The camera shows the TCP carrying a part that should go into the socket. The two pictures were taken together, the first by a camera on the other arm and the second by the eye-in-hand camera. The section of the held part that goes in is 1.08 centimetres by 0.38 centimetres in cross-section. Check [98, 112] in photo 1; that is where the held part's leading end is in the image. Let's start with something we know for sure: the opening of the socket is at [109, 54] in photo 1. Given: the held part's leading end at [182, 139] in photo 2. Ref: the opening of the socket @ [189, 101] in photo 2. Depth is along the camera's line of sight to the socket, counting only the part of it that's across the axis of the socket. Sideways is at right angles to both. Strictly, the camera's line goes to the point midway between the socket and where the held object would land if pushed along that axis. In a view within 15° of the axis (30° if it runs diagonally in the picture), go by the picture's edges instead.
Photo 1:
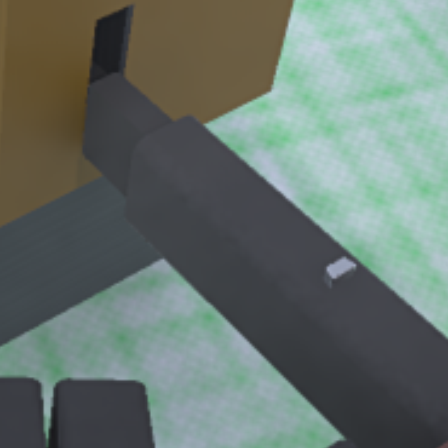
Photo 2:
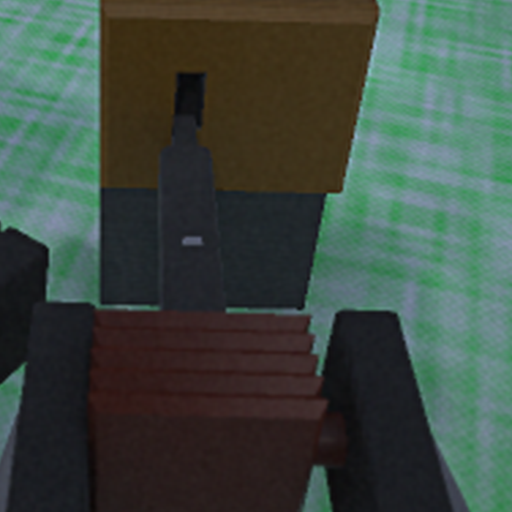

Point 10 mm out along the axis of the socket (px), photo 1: [170, 110]
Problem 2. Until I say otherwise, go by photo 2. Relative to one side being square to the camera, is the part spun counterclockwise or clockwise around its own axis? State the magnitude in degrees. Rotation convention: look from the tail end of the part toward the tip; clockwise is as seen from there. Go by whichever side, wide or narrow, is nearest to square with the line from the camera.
Clockwise, 5°
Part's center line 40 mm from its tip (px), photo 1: [370, 366]
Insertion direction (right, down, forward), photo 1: [-0.54, -0.59, 0.61]
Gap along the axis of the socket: 0.3 mm
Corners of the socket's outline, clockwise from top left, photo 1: [98, 21], [130, 7], [119, 85], [89, 99]
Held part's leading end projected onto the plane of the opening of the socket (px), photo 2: [182, 138]
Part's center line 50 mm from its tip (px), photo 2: [193, 370]
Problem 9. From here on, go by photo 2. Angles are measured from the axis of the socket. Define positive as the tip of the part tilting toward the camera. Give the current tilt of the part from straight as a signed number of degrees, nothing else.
-2
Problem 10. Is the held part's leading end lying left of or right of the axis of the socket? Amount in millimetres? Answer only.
Left, 1.6 mm
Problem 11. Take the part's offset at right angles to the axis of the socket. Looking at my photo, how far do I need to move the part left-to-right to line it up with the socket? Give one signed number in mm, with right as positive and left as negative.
+1.6 mm
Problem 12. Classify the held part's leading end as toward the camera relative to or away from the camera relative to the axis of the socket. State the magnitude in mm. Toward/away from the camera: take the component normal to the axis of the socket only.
Away, 7.9 mm
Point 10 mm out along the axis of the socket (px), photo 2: [191, 137]
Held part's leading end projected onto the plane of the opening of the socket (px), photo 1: [96, 111]
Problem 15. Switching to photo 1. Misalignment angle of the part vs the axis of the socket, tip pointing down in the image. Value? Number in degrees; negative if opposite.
1
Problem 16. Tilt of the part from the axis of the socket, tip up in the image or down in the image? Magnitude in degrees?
Down, 1°
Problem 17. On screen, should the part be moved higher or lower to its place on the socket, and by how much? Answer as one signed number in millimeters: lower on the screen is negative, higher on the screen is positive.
+5.4 mm
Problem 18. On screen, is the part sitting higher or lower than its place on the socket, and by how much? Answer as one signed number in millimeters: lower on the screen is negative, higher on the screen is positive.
-5.4 mm
